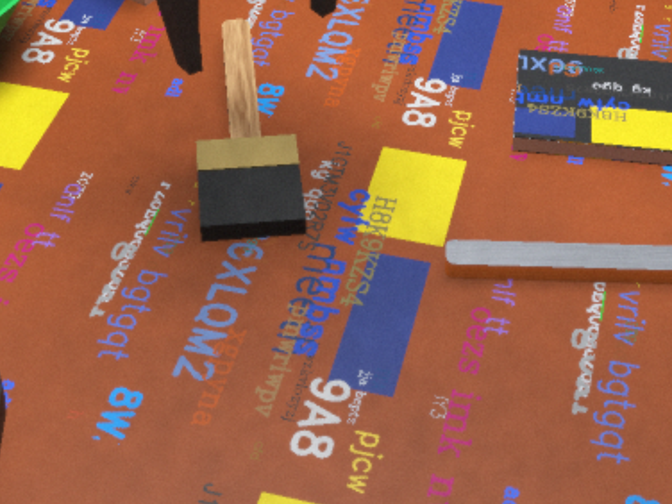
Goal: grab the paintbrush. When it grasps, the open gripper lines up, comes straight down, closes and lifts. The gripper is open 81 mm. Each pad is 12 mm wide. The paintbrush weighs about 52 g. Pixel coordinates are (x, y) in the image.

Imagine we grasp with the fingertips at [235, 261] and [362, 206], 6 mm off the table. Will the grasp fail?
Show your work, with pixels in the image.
Way in: clear.
The fingers overlap it by 6 mm from their tips.
They meet a corner or a slope.
That's too steep for friction to hold.
Answer: Yes.
